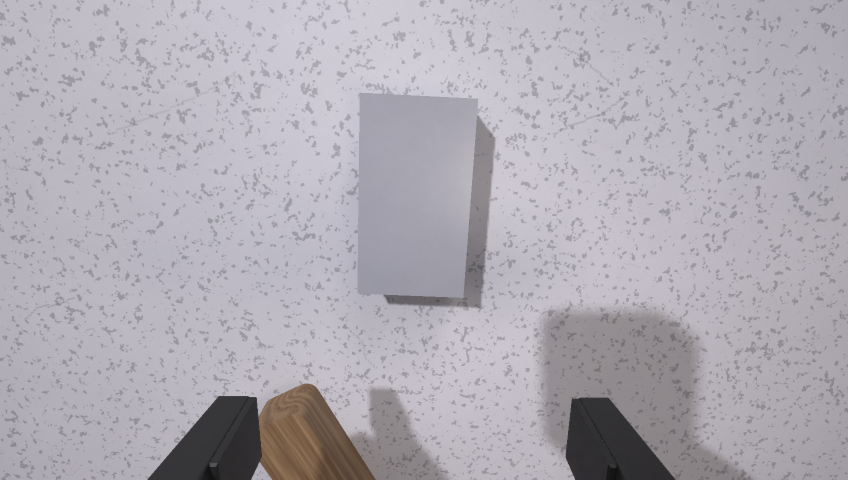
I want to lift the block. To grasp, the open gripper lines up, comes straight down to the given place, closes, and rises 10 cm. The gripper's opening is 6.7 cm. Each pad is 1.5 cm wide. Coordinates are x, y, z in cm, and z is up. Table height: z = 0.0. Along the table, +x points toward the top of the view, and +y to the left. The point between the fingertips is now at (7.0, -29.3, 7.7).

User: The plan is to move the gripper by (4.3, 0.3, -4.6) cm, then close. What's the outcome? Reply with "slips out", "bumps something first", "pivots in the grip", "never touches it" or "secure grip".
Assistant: never touches it

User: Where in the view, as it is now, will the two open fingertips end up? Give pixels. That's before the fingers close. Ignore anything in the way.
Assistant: (289, 195) and (519, 198)

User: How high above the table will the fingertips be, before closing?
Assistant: 3.2 cm
